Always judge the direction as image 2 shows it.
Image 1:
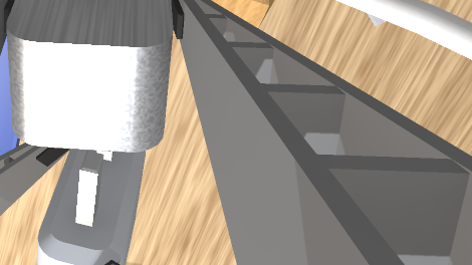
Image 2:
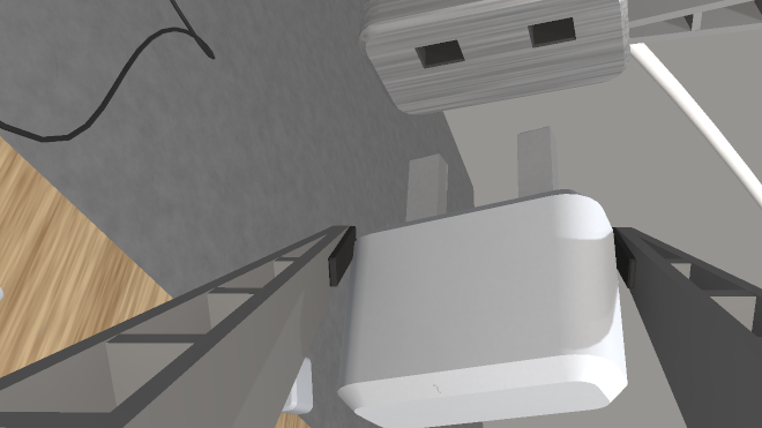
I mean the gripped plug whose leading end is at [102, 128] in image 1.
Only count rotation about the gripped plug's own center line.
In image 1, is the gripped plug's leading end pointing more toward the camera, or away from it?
Toward
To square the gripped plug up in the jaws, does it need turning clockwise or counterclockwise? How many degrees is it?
Clockwise, 22 deg
